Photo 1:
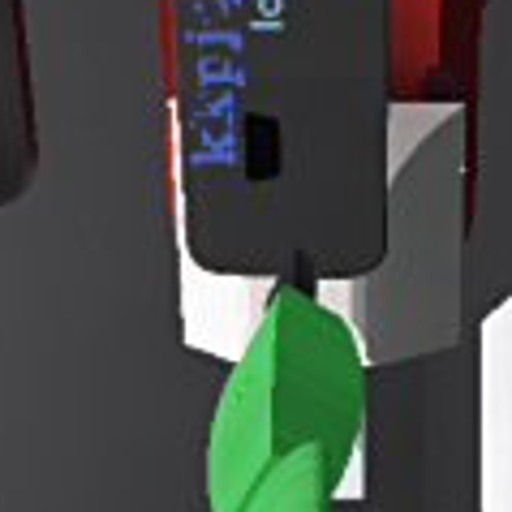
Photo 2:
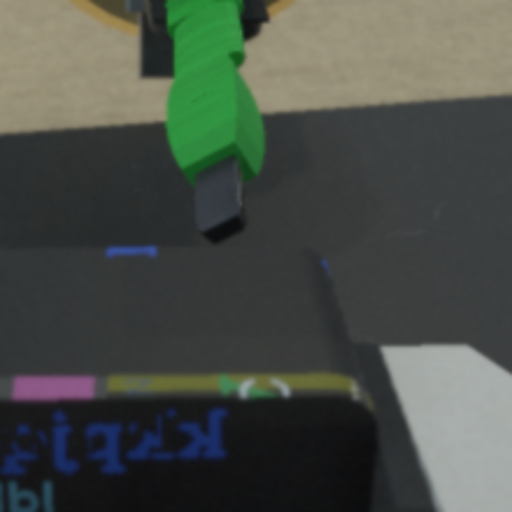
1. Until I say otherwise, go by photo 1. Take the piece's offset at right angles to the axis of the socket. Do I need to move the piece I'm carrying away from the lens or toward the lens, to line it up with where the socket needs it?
I need to move it toward the lens.
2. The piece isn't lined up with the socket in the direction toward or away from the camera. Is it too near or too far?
Too far
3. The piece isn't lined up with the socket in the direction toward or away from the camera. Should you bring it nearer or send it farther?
Nearer
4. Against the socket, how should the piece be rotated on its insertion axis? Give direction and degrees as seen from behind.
Anticlockwise 31°
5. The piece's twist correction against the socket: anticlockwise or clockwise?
The twist correction is anticlockwise.
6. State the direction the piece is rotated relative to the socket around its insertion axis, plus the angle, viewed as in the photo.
clockwise, 31°
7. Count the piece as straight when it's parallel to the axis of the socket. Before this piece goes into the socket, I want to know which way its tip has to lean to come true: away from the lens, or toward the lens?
Away from the lens
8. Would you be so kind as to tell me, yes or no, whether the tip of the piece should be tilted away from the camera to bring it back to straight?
Yes
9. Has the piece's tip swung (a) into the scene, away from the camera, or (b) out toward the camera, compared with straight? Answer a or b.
b
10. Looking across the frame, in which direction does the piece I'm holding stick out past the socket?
To the right.
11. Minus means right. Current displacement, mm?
-3.9 mm
